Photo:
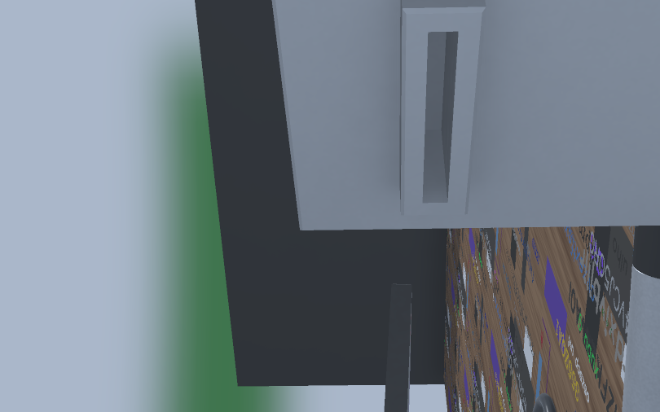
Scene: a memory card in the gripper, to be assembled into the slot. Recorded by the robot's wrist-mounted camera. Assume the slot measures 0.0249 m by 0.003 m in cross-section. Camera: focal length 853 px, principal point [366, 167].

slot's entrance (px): [438, 125]
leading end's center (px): [401, 345]
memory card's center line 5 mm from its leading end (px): [399, 385]
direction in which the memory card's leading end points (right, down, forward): [0.07, -0.72, 0.69]
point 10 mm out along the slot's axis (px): [444, 192]
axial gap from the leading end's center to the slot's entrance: 15 mm
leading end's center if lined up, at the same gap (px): [447, 229]
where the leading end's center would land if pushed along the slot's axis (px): [398, 244]
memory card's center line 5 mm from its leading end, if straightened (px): [402, 385]

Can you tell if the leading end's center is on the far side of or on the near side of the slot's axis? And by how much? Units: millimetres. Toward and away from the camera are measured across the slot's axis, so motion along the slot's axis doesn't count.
far side, 20 mm

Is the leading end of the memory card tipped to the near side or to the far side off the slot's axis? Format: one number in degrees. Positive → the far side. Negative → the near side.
-1

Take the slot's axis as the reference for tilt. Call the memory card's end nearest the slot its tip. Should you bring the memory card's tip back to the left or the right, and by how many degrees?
The left, 4°
